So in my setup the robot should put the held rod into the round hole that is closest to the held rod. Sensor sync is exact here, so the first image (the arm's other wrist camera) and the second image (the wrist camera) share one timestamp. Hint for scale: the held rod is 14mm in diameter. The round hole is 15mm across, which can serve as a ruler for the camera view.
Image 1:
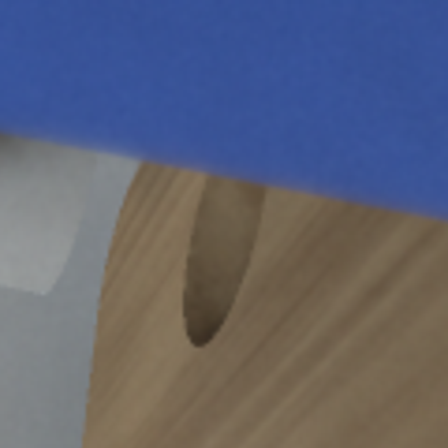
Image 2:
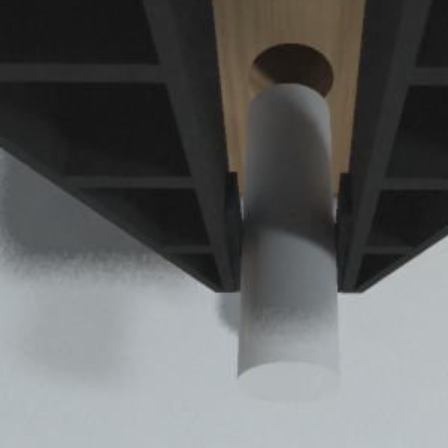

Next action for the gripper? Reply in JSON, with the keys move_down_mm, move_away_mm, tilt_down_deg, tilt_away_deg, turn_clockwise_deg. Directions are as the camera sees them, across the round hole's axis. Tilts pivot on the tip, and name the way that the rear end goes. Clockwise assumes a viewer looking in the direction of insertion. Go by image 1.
{"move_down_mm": 0.7, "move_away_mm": 0.3, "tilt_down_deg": 1, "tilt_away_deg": 2, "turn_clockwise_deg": 0}
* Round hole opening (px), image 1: (224, 222)
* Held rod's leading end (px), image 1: (69, 179)
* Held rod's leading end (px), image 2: (288, 116)
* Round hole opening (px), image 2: (291, 78)
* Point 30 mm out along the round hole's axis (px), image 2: (290, 219)
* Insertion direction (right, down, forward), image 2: [0.00, -0.90, 0.44]
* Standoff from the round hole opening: 9 mm
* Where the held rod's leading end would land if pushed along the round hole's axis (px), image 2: (288, 76)
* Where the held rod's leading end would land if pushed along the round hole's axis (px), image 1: (228, 211)
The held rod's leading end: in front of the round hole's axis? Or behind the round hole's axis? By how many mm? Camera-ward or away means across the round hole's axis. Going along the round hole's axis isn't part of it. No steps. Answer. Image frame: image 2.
In front, 1 mm
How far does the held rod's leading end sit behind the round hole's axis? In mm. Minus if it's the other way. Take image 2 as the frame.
-1
